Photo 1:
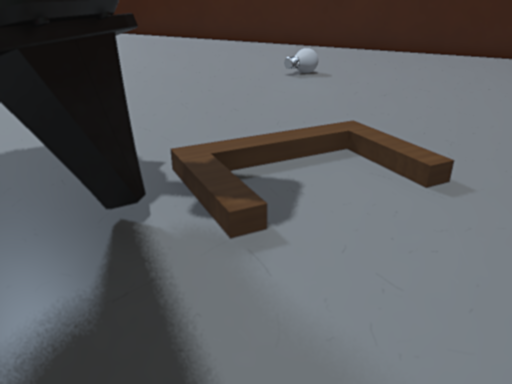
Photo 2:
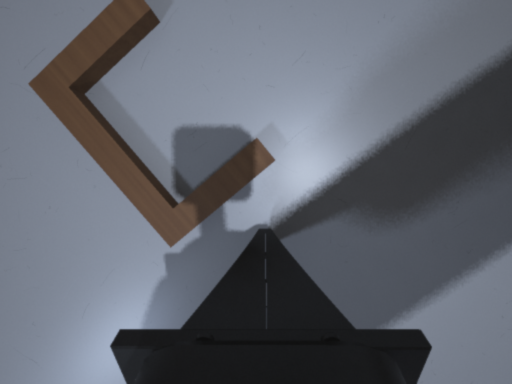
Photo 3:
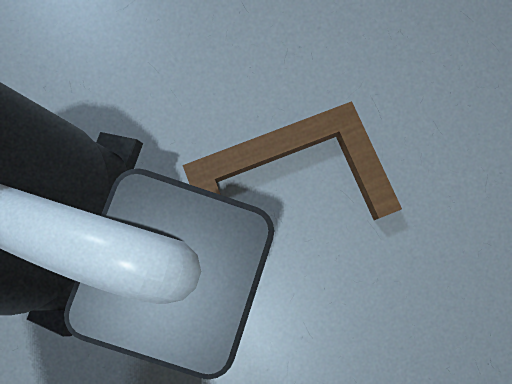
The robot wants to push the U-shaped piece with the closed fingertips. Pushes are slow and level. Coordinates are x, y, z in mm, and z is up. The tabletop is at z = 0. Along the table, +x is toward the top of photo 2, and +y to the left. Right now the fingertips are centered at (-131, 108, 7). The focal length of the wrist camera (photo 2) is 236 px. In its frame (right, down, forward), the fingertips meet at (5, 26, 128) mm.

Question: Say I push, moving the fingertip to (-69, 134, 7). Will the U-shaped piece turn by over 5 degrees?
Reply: Yes.

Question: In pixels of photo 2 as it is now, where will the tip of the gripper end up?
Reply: (216, 123)

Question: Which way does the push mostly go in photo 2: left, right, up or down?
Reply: up
